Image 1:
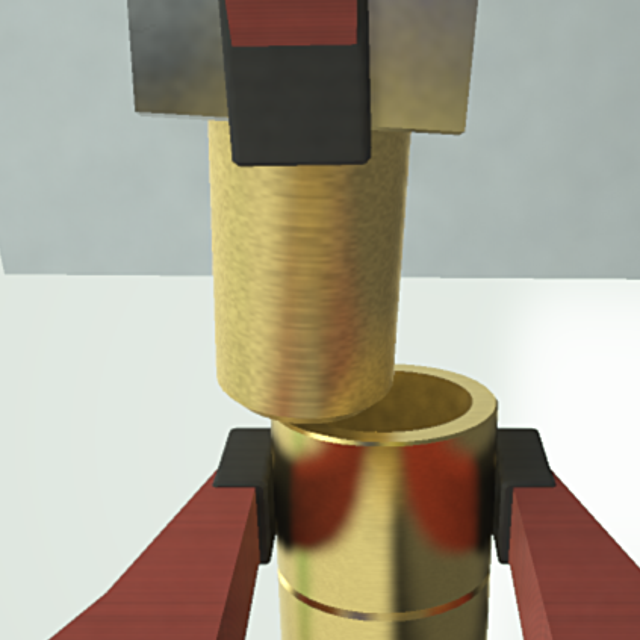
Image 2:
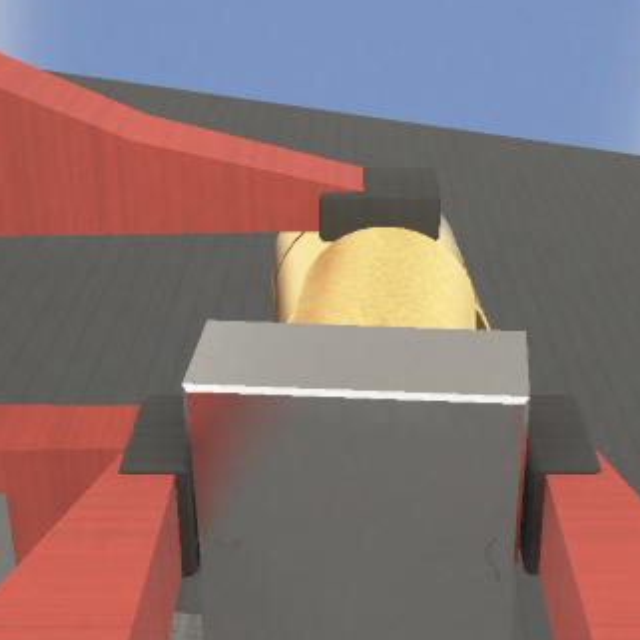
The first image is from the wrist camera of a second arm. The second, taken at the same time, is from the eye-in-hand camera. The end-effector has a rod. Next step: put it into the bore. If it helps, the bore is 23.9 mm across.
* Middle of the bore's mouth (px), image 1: x=384, y=398
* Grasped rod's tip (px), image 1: x=305, y=386
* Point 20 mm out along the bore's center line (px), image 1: x=384, y=251
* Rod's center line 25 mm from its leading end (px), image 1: x=308, y=206
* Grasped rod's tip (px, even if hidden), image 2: x=388, y=301
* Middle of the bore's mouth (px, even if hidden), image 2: x=386, y=367
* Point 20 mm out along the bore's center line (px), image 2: x=401, y=435
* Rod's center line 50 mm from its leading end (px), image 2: x=357, y=517
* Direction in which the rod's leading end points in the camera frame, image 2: [0.06, -0.51, 0.86]
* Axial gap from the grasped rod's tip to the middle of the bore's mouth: 0.0017 m
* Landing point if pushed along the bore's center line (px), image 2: x=387, y=296
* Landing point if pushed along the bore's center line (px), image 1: x=305, y=398
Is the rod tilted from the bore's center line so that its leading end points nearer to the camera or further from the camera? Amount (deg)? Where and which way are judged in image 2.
Nearer, 1 degree
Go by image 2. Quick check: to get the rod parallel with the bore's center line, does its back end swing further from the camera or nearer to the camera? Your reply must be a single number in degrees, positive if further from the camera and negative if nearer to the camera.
-1
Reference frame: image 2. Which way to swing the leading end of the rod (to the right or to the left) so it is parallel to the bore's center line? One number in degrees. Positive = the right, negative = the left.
-9
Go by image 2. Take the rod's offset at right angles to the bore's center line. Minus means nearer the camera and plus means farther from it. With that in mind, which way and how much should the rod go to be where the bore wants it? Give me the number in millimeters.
+10.4 mm
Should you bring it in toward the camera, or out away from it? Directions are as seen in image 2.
Out away from it
